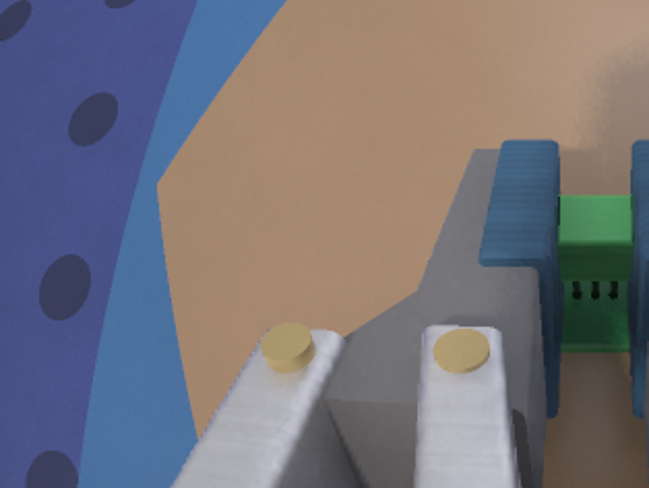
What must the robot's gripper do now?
It's lined up and straight, so guide it straight in.
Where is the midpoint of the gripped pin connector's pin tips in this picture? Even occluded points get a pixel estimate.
(595, 280)
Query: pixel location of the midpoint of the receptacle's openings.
(595, 286)
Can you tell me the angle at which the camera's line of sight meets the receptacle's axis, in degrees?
20°
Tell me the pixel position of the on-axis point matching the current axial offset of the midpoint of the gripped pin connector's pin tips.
(595, 280)
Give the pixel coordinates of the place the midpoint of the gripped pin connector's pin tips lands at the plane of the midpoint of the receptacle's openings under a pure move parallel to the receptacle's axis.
(595, 286)
